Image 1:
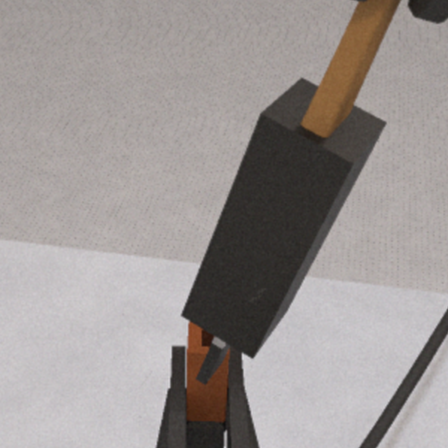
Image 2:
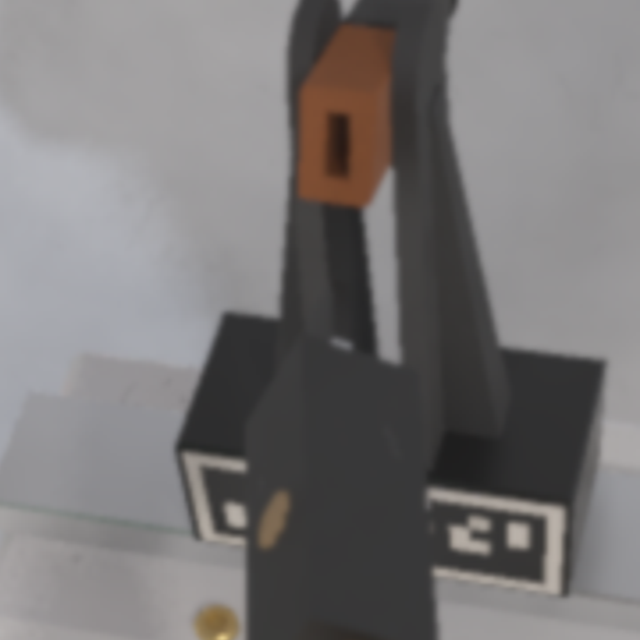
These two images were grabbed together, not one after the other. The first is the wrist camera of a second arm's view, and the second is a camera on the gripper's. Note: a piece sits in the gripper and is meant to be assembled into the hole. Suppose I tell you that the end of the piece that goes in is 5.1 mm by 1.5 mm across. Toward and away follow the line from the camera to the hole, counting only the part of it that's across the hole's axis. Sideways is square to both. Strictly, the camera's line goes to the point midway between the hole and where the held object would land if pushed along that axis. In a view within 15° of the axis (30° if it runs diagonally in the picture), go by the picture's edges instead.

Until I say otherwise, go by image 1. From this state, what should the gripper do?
Swing the piece's back end 16 degrees left and 13 degrees away from the camera, pivoting on its leading end. Twist it 25 degrees counterclockwise, as seen from its back end. Shift the piece 12.6 mm away from the camera. Then guide it straight in.
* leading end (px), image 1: (208, 371)
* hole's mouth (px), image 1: (208, 335)
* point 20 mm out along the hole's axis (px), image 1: (212, 212)
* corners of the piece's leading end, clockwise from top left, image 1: (212, 358), (221, 364), (205, 385), (195, 379)
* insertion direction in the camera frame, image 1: [-0.01, 0.84, 0.55]
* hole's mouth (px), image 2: (337, 147)
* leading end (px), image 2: (326, 300)
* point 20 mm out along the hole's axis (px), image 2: (271, 265)
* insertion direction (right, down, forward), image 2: [0.26, -0.66, 0.71]
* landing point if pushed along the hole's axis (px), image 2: (332, 287)
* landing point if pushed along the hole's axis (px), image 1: (208, 385)
